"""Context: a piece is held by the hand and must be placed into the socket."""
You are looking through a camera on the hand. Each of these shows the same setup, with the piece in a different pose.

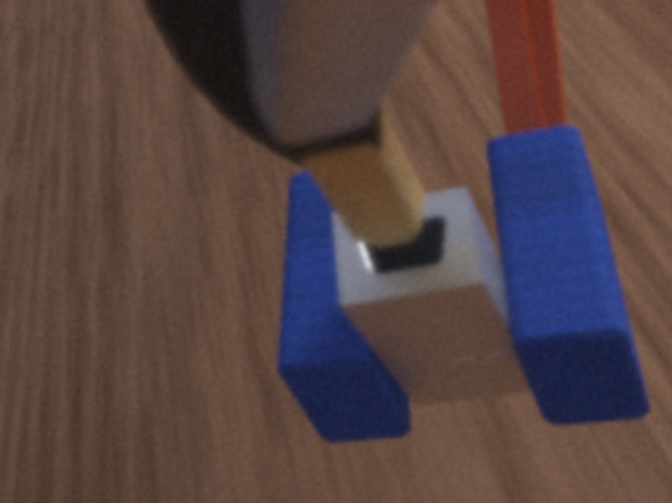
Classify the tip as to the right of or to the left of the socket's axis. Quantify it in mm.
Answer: 0 mm
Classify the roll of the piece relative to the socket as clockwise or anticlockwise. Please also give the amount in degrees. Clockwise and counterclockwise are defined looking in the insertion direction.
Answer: 0 deg
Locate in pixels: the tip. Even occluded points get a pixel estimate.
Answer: (394, 233)
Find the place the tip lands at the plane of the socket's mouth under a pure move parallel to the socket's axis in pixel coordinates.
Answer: (402, 245)

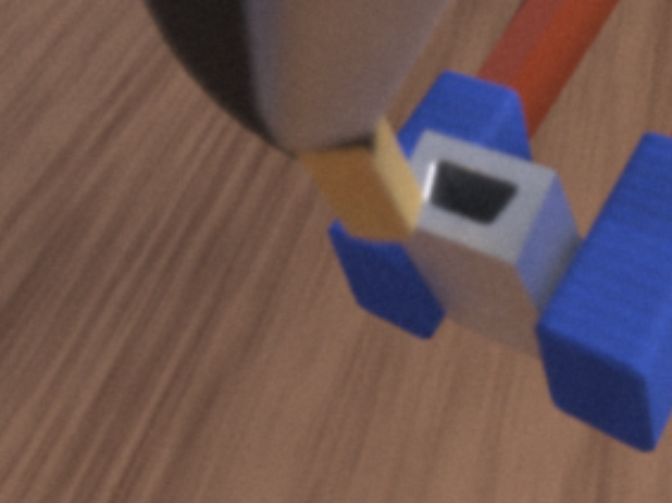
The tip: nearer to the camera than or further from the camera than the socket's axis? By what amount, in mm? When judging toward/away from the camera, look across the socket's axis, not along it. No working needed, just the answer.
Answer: 1 mm nearer
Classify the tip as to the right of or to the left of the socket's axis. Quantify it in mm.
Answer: 7 mm left
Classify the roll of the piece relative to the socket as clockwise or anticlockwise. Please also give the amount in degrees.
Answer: 24 deg anticlockwise
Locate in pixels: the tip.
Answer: (390, 230)
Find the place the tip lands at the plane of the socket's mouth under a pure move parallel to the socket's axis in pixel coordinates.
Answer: (394, 237)

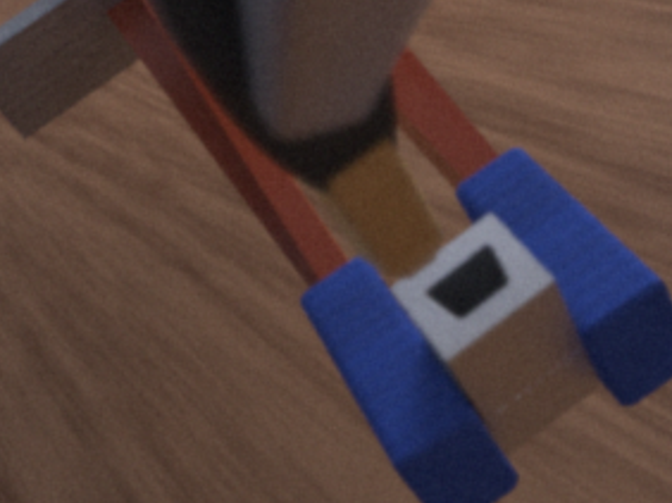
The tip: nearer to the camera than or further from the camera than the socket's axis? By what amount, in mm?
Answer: 3 mm nearer
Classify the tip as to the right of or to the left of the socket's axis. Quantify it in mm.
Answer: 3 mm left
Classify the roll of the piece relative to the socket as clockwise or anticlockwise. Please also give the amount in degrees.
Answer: 0 deg
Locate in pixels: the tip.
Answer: (415, 260)
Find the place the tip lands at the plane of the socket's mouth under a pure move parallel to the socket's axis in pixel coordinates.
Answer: (456, 328)

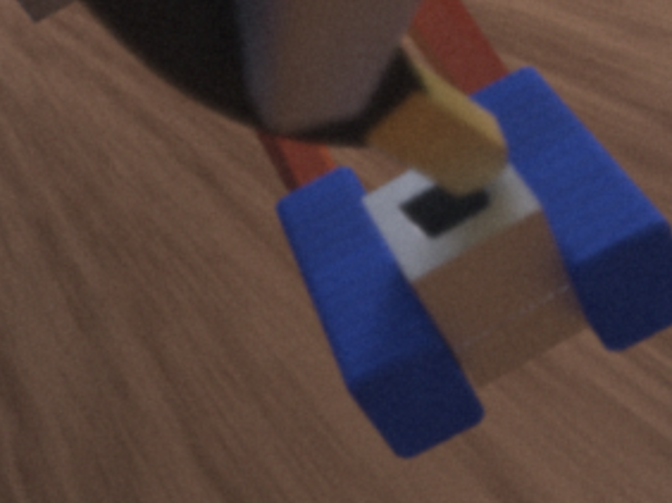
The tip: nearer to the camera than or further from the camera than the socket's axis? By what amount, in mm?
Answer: 1 mm further
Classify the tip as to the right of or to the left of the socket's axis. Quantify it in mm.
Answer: 4 mm right
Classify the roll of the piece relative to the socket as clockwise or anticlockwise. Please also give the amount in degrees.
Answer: 0 deg
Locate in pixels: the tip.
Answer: (488, 169)
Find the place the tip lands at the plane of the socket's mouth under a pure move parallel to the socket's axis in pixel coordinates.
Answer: (491, 176)

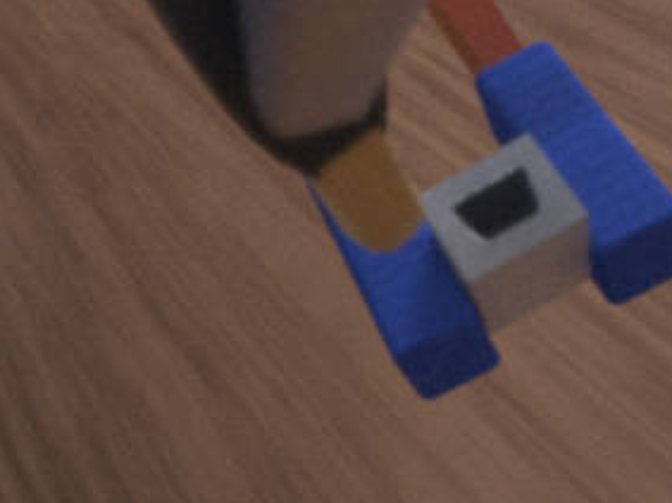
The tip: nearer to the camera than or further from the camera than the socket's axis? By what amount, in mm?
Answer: 2 mm nearer
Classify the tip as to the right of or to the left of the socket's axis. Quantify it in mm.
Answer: 9 mm left
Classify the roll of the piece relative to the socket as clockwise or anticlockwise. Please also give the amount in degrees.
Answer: 9 deg anticlockwise
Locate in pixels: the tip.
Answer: (396, 234)
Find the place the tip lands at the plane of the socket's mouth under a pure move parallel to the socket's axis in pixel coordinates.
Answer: (410, 258)

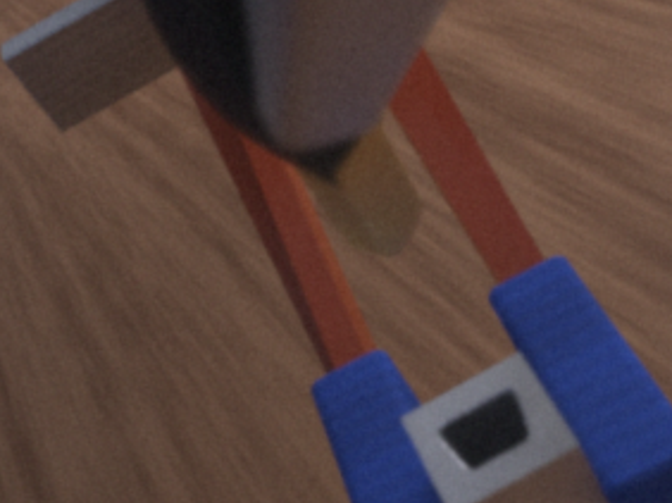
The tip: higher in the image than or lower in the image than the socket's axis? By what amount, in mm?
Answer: 11 mm higher
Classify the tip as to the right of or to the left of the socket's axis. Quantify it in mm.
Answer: 1 mm left
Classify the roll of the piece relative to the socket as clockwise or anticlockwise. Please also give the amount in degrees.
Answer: 30 deg anticlockwise
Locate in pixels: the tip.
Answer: (398, 236)
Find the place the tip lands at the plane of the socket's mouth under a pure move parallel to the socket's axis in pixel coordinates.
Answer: (444, 313)

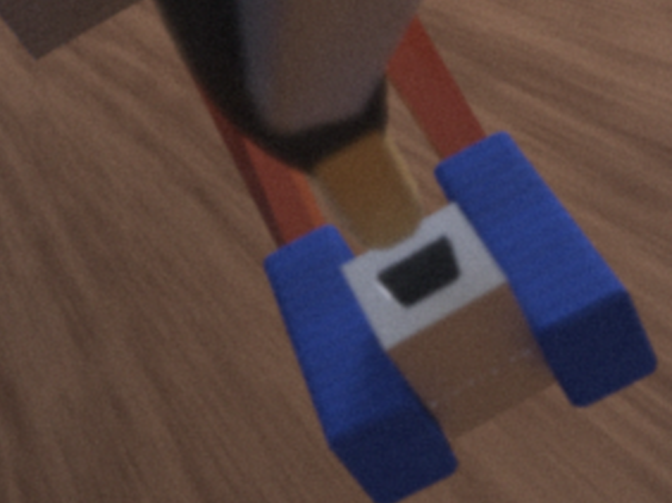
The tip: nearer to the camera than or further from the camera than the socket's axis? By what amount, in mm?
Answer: 0 mm
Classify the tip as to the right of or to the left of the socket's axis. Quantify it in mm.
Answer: 0 mm
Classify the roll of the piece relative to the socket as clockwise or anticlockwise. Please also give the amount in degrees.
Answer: 0 deg
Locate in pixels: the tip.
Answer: (396, 233)
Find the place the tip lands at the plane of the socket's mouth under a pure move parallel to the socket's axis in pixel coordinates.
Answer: (420, 273)

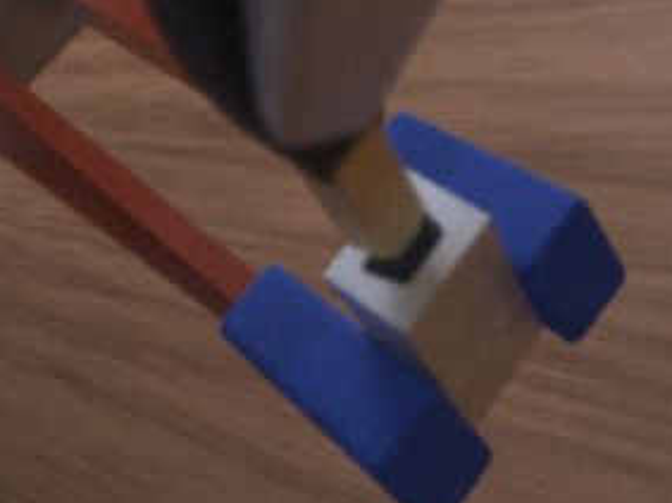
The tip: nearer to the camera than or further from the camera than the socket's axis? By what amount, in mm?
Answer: 0 mm
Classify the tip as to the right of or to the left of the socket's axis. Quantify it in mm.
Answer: 0 mm
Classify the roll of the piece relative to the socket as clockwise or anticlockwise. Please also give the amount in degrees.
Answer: 0 deg
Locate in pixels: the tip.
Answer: (399, 238)
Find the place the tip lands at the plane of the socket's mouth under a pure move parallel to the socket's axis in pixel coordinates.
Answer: (404, 246)
